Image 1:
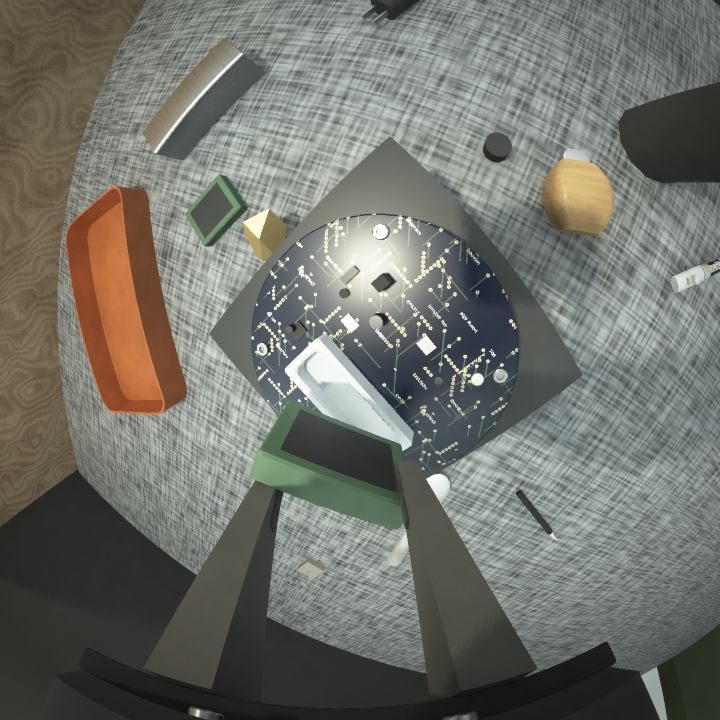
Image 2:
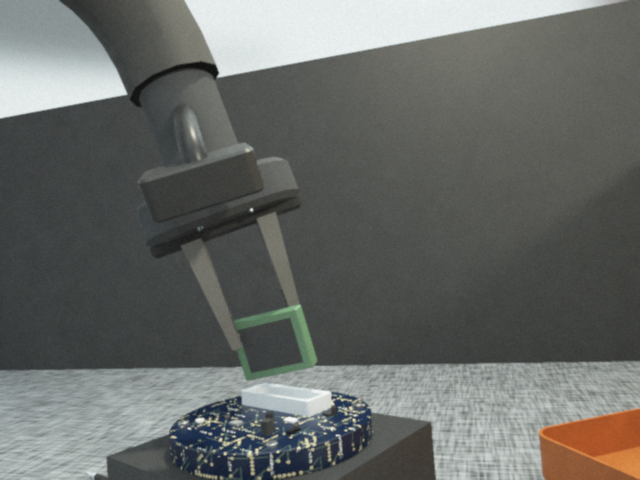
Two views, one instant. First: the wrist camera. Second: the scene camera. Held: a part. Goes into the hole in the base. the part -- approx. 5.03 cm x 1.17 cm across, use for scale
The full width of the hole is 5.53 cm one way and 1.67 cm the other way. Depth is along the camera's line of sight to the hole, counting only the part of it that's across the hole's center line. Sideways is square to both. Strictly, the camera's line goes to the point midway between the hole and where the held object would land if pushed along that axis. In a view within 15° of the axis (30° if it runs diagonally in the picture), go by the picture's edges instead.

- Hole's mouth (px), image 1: (347, 407)
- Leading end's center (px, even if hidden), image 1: (341, 433)
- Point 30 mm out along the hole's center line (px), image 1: (324, 444)
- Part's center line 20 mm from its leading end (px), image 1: (337, 459)
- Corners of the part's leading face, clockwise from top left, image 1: (290, 401), (399, 444), (389, 462), (282, 421)
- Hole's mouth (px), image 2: (284, 391)
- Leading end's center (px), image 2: (281, 371)
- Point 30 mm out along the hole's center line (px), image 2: (281, 346)
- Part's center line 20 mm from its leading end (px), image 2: (273, 343)
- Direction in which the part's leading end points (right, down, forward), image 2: [0.28, 0.96, 0.06]
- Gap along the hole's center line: 12 mm
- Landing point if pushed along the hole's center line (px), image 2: (283, 389)
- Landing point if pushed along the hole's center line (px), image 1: (349, 420)

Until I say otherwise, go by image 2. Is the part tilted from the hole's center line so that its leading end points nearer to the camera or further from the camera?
Further

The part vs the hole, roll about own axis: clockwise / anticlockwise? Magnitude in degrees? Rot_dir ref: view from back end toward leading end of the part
24 deg anticlockwise

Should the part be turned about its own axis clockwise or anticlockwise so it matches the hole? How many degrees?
24 deg clockwise

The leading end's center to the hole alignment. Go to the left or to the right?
Right

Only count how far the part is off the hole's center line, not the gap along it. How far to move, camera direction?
6 mm toward the camera.

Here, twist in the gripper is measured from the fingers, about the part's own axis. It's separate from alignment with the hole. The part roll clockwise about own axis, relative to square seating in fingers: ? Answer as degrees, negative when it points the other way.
25

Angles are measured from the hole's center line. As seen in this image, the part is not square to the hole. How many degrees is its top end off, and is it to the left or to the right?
13 degrees, to the left

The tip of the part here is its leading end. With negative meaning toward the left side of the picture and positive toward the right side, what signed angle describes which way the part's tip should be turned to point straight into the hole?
-13°

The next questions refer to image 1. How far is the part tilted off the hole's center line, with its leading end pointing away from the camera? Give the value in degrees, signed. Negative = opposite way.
10

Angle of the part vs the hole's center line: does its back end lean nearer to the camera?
Yes
